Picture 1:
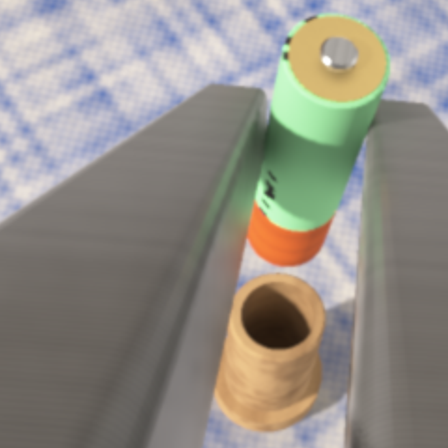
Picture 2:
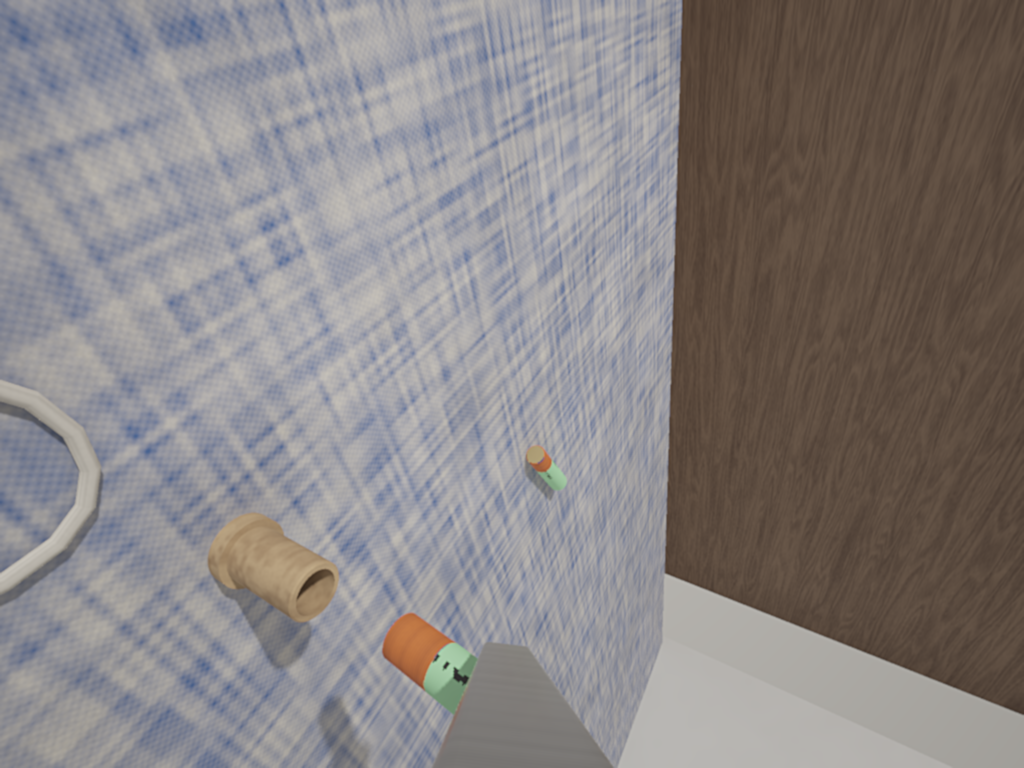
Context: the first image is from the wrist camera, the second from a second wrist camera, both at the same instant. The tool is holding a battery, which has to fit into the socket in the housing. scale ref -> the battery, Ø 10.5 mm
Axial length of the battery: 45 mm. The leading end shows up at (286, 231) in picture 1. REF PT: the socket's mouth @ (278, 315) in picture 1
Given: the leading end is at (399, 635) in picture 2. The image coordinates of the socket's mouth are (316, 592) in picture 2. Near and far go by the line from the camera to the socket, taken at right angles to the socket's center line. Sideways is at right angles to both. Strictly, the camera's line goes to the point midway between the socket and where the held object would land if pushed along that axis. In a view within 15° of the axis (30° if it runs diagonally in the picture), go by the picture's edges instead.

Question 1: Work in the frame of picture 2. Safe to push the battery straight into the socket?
Not yet. Tilt the battery's rear end 5° up in the image and 2° away from the camera, pivoting on its leading end. Move the battery 1.4 mm down in the image. Then push it straight in.
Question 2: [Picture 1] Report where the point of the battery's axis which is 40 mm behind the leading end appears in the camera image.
(331, 79)
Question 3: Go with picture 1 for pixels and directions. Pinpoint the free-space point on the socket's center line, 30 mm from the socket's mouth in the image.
(294, 224)
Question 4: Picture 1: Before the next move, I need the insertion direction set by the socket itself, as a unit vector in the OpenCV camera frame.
[-0.18, 0.45, 0.87]
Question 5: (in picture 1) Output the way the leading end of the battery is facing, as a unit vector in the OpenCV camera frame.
[-0.22, 0.37, 0.90]
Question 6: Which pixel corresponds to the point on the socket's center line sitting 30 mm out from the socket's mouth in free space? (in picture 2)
(410, 650)
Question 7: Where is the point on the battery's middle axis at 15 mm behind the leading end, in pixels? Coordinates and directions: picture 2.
(450, 673)
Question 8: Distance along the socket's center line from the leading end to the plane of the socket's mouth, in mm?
25.8 mm
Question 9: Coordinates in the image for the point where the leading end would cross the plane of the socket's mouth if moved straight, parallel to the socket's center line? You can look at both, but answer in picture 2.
(320, 587)
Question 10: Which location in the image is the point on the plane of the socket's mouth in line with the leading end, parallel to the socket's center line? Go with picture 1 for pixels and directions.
(273, 308)
